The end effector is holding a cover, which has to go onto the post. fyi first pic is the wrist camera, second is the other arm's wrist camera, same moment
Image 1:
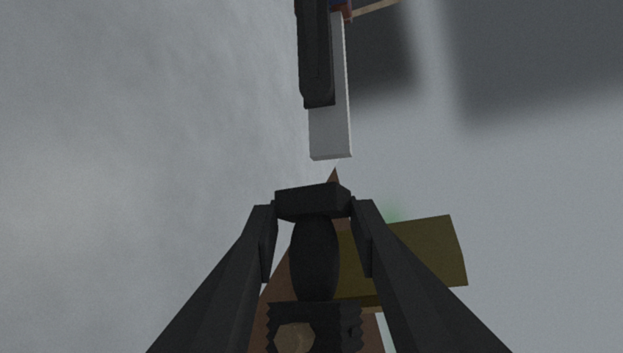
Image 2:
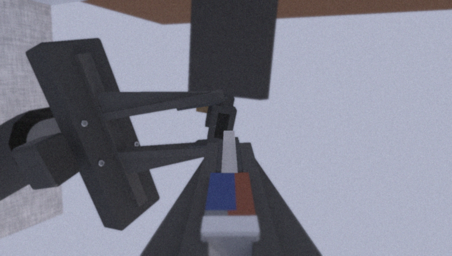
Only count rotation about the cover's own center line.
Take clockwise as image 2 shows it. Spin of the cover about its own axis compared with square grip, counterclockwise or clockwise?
Clockwise
